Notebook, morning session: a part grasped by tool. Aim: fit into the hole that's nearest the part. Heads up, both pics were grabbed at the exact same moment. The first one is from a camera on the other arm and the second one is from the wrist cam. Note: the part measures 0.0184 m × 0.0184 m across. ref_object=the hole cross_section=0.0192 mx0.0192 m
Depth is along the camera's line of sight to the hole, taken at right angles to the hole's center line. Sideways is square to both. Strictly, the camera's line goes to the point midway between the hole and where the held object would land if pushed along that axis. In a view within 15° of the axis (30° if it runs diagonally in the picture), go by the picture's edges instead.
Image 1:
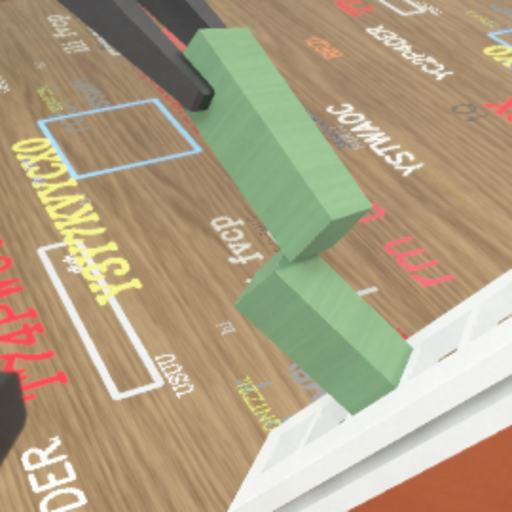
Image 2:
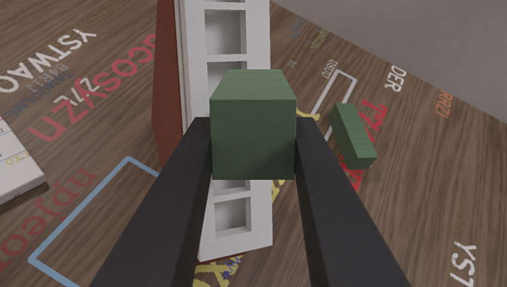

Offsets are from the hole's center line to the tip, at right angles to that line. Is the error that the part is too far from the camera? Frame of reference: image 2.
No

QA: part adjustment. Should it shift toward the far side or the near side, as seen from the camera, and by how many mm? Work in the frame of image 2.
Far side, 3.3 mm

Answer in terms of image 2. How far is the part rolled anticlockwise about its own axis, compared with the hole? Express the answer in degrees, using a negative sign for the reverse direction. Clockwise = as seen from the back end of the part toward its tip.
-1

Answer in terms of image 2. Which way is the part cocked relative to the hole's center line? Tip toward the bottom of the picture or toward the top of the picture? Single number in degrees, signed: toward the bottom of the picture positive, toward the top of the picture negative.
-9

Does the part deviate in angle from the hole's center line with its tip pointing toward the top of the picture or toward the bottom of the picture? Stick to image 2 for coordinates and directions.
Up

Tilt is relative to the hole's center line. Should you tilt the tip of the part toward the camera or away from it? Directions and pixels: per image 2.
toward

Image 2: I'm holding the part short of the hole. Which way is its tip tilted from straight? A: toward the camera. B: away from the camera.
B
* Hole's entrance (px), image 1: (438, 346)
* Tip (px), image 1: (332, 235)
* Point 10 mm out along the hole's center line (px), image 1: (413, 320)
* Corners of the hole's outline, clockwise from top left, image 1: (422, 341), (471, 308), (457, 350), (405, 383)
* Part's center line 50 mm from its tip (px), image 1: (222, 78)
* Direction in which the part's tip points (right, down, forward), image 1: [0.57, 0.82, -0.02]
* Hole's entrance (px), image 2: (228, 82)
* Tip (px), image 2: (254, 95)
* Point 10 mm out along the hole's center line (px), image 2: (235, 84)
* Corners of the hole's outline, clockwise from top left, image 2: (206, 62), (247, 60), (248, 102), (209, 105)
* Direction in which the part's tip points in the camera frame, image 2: [0.00, -0.29, 0.96]
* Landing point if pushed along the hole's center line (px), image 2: (220, 86)
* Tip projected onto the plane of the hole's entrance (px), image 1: (437, 340)
